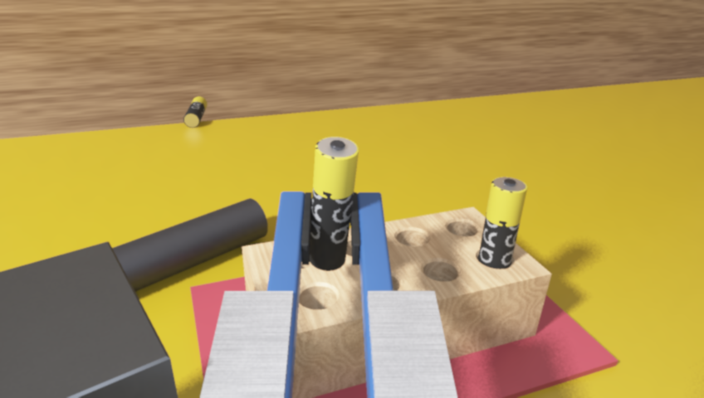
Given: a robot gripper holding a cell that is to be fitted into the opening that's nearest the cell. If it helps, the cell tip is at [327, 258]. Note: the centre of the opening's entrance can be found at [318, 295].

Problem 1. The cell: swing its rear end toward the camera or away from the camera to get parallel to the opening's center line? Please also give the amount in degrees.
8° away
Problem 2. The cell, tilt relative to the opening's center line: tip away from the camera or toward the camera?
Away
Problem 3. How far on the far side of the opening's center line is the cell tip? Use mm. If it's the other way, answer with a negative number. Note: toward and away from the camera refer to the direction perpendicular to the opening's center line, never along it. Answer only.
4
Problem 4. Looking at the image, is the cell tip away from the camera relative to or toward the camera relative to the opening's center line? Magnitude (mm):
4 mm away
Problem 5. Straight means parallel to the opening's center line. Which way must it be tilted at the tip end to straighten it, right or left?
right
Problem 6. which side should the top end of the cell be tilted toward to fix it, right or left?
left
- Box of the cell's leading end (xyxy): [308, 246, 345, 271]
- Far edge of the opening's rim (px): [318, 283]
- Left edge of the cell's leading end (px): [308, 257]
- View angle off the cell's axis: 47°
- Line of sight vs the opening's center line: 51°
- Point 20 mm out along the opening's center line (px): [317, 253]
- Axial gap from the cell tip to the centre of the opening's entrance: 15 mm
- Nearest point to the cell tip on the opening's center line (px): [317, 264]
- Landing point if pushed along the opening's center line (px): [327, 289]
